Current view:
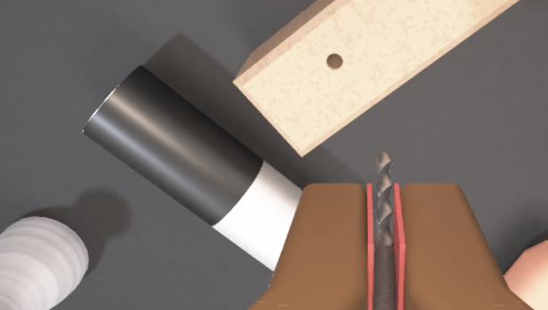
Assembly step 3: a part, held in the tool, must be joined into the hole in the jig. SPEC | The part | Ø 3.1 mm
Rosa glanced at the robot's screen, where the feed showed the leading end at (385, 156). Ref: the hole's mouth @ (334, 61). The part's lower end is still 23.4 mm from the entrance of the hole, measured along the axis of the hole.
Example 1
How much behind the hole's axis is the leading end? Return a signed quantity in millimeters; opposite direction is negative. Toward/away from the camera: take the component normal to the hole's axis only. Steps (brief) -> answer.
Leading end at (385, 156), hole at (334, 61)
Gap along the axis ≈ 23.4 mm
Pushed straight in, it lands at (384, 108)
Its miss has a component of 42.1 px away from the viewer
Scale that way ≈ 4.43 px/mm
Offset = 42.1 / 4.43 = 9.5 mm
Answer: 9.5
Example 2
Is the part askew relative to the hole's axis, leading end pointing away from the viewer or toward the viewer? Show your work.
Leading end at (385, 156)
30 mm back along its center line: (384, 266)
If it were straight, that would be at (387, 255)
The difference has a component of 11.6 px away from the viewer
At about 6.03 px/mm, that's 11.6 / 6.03 = 1.9 mm
Its rear end leans asin(1.9 / 30) = 4° that way, so its leading end points toward the viewer
Answer: toward
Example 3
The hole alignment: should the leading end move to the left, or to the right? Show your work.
Leading end at (385, 156), hole at (334, 61)
Gap along the axis ≈ 23.4 mm
Pushed straight in, it lands at (384, 108)
Its miss has a component of 53.8 px to the right
Scale that way ≈ 4.71 px/mm
Offset = 53.8 / 4.71 = 11.4 mm
Answer: left
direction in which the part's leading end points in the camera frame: [0.03, -0.46, 0.89]
